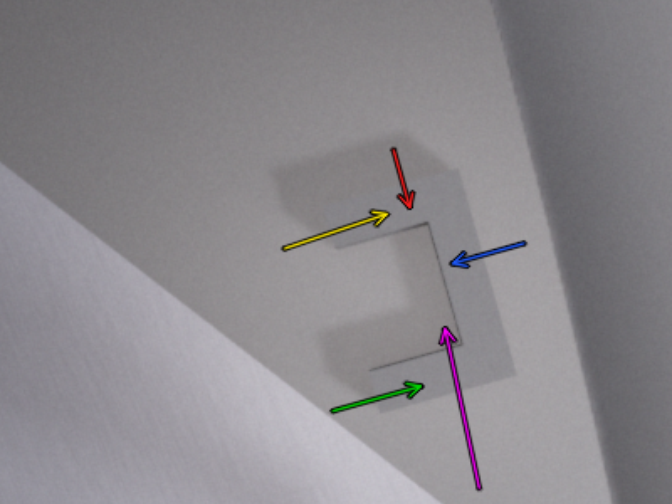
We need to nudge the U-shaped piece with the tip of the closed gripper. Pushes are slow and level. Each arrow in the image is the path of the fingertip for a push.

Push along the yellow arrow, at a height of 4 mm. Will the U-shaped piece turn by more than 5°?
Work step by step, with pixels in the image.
The push goes from (284, 248) to (386, 214).
In the image, it goes mostly right.
The center of mass is at (433, 286).
The push's line passes above the center of mass.
Pushing right, above the center of mass, turns it clockwise.
Answer: Yes
